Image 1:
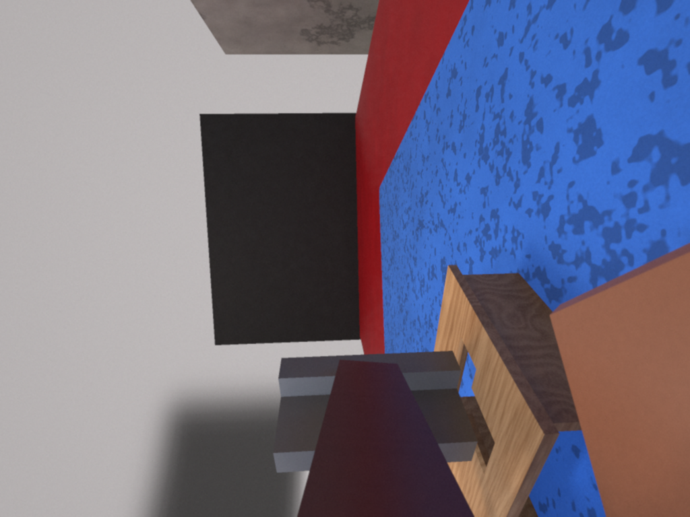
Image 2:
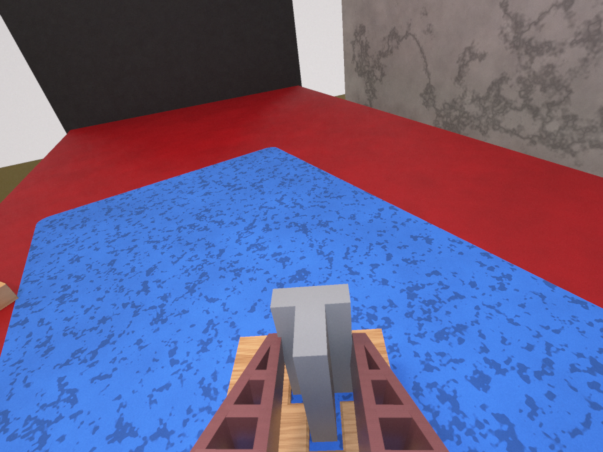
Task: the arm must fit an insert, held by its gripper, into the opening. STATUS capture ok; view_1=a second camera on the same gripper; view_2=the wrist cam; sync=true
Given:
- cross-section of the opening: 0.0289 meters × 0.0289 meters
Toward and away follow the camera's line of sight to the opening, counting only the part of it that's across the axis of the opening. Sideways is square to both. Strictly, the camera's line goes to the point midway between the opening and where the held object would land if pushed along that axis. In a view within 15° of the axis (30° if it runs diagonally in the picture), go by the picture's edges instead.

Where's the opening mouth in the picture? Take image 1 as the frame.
[469, 409]
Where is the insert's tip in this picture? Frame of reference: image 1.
[459, 410]
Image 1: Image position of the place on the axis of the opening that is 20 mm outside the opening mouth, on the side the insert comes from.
[405, 412]
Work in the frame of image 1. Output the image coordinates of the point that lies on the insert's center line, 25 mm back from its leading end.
[378, 415]
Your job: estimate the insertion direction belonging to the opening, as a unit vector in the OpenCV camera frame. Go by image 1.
[1.00, -0.03, 0.05]
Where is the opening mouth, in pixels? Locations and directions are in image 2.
[324, 408]
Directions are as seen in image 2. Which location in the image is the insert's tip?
[323, 405]
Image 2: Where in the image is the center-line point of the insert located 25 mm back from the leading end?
[318, 371]
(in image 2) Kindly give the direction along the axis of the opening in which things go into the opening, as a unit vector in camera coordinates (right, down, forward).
[0.11, 0.82, 0.56]
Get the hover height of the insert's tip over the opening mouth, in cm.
0.33
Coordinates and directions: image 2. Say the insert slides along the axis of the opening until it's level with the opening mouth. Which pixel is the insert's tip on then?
[324, 409]
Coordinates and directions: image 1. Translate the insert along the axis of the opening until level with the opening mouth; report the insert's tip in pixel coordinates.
[469, 410]
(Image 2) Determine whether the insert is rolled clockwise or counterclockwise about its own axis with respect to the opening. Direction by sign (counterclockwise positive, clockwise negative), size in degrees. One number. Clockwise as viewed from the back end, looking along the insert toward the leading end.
0
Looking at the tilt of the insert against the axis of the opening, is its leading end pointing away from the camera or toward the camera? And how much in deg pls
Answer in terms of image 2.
0°
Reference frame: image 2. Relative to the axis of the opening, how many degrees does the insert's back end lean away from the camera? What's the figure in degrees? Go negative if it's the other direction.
0
